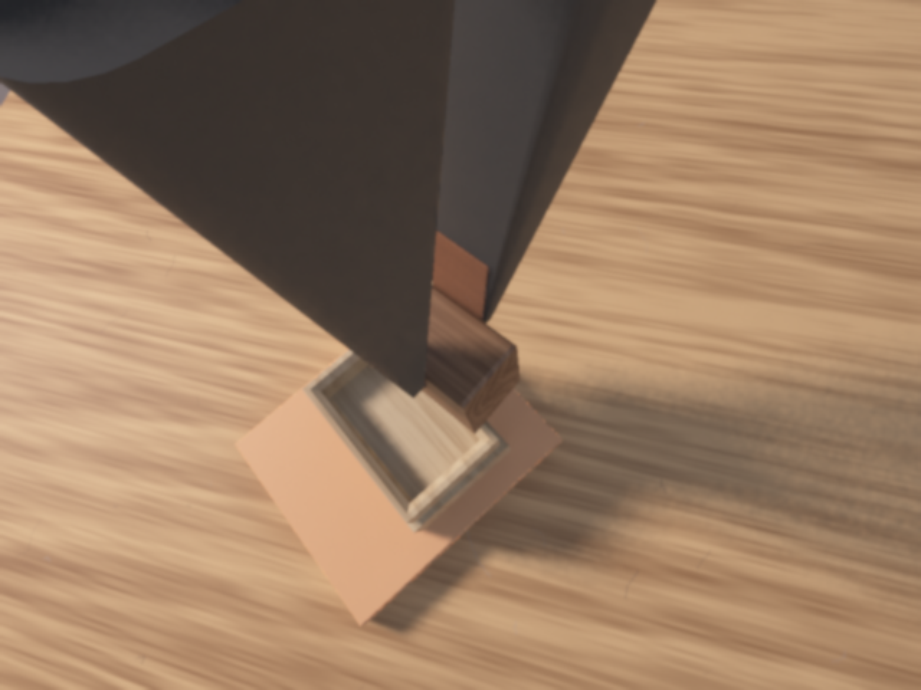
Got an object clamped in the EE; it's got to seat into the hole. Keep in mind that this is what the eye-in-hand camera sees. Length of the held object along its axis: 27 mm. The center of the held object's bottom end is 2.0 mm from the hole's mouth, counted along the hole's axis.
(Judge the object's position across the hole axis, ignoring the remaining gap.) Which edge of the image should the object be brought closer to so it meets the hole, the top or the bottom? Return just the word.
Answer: bottom
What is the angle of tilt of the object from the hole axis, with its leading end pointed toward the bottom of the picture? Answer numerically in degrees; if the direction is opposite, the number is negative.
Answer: 5
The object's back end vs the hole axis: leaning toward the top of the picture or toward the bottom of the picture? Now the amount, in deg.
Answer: up, 5°
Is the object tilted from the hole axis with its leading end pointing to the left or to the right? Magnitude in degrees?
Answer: right, 1°
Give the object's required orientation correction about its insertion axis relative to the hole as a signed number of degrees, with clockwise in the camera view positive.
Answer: 9°
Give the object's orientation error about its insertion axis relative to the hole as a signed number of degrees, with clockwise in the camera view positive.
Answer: -9°
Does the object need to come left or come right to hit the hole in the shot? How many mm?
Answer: Left, 16.1 mm
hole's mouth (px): [396, 413]
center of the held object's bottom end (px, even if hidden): [449, 369]
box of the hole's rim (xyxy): [318, 332, 480, 503]
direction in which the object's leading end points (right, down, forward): [0.14, 0.39, 0.91]
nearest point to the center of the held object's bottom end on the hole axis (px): [394, 412]
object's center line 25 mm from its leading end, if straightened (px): [436, 343]
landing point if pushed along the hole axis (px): [450, 371]
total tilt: 5°
